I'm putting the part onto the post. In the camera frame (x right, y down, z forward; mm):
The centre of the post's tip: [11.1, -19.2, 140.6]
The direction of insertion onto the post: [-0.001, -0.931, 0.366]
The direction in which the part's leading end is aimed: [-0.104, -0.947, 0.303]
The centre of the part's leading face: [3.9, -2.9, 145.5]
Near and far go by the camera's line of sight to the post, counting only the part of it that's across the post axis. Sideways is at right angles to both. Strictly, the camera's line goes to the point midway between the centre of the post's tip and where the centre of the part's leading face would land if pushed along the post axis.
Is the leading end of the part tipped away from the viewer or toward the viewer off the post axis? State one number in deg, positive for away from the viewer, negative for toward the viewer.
-4
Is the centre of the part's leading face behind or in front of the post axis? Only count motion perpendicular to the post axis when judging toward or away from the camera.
Behind
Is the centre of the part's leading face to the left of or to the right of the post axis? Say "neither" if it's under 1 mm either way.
Left
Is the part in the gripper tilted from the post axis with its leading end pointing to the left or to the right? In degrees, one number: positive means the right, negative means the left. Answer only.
-6
